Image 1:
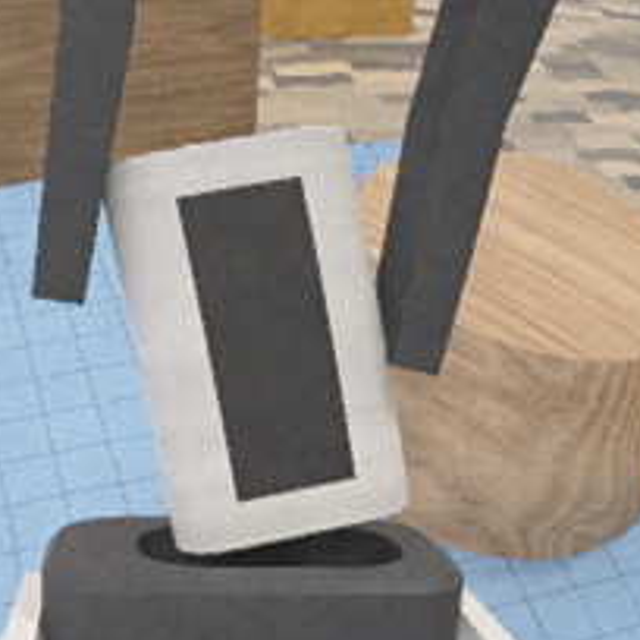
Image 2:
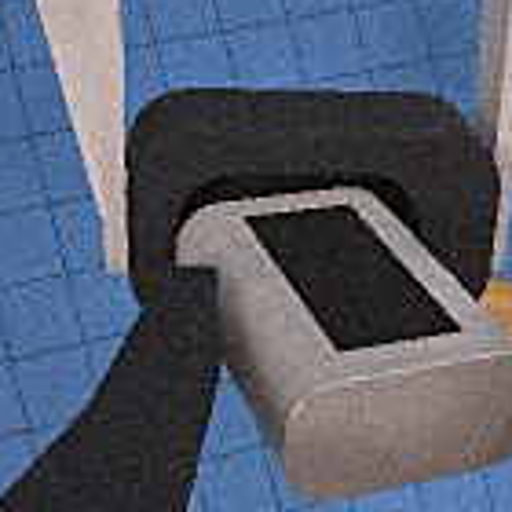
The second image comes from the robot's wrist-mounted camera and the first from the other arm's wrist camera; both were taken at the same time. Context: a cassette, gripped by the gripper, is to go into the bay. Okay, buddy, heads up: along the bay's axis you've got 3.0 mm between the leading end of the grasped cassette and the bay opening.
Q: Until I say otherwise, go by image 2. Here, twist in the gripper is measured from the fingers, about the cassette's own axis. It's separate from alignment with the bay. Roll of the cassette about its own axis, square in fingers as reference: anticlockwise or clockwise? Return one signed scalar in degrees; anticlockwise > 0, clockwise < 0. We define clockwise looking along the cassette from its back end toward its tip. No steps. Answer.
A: -1
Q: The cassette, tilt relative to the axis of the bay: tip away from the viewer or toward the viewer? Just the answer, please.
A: Toward
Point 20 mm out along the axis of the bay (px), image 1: (276, 372)
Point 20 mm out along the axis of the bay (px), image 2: (319, 310)
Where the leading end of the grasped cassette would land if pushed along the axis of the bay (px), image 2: (281, 236)
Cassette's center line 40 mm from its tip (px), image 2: (407, 413)
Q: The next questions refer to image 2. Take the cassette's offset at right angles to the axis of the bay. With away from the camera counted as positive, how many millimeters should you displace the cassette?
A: 1 mm
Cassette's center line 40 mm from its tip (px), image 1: (224, 173)
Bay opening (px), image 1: (270, 544)
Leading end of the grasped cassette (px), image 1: (291, 520)
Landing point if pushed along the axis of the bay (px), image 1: (290, 545)
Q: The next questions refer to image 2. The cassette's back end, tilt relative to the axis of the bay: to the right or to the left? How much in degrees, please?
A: Right, 12°
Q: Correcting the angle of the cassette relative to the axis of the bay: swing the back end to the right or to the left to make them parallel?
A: Left
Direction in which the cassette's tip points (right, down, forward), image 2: [-0.38, -0.49, 0.78]
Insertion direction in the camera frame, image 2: [-0.18, -0.50, 0.85]
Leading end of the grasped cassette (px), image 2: (284, 246)
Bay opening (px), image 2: (300, 239)
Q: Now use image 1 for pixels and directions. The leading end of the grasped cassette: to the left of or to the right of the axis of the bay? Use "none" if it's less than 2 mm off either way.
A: Right
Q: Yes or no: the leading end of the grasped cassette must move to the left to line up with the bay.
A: Yes
